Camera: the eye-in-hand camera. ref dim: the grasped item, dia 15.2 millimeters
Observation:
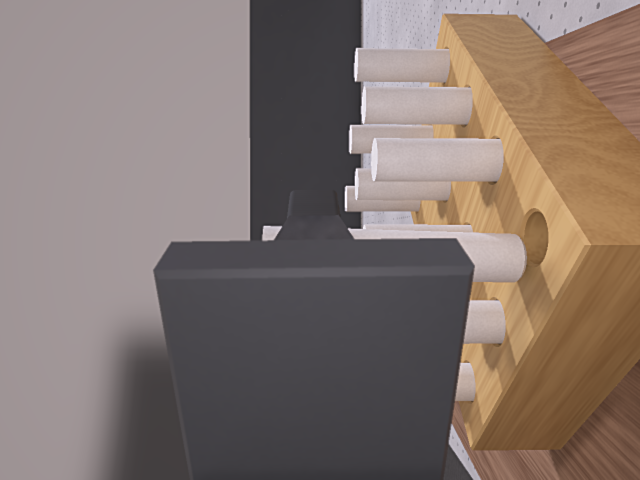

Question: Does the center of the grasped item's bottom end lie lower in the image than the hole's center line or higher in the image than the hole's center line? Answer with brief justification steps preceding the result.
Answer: Tip at (515, 258), hole at (533, 237)
Gap along the axis ≈ 2.2 mm
Pushed straight in, it lands at (522, 258)
Its miss has a component of 20.5 px down in the image
Scale that way ≈ 3.29 px/mm
Offset = 20.5 / 3.29 = 6.2 mm
Answer: lower

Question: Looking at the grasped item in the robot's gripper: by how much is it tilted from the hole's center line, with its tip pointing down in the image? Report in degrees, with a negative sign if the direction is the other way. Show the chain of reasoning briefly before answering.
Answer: Tip at (515, 258)
10 mm back along its center line: (484, 257)
If it were straight, that would be at (483, 258)
The difference has a component of 0.9 px up in the image
At about 3.22 px/mm, that's 0.9 / 3.22 = 0.3 mm
Its back end leans asin(0.3 / 10) = 2° that way, so its tip points down in the image
Answer: +2

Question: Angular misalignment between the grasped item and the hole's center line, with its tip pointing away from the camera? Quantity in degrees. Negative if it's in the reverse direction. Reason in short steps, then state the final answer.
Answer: If it were straight, the grasped item would be seen about 66° from end-on
It's seen about 63° from end-on
Its back end leans 66 - 63 = 3° closer to the camera, so its tip points farther from the camera
Answer: +3

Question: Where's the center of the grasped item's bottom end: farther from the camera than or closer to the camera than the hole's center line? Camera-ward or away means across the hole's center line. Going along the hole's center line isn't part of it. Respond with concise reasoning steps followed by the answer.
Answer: Tip at (515, 258), hole at (533, 237)
Gap along the axis ≈ 2.2 mm
Pushed straight in, it lands at (522, 258)
Its miss has a component of 10.7 px farther from the camera
Scale that way ≈ 1.55 px/mm
Offset = 10.7 / 1.55 = 6.9 mm
Answer: farther

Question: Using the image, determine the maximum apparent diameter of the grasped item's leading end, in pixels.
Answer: 44 px

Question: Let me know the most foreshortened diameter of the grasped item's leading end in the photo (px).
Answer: 21 px

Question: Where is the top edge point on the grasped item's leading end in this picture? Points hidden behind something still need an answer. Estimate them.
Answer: (516, 236)

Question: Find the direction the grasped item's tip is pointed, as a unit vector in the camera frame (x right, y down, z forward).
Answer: [1.00, 0.03, 0.07]

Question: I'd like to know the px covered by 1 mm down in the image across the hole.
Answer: 3.4
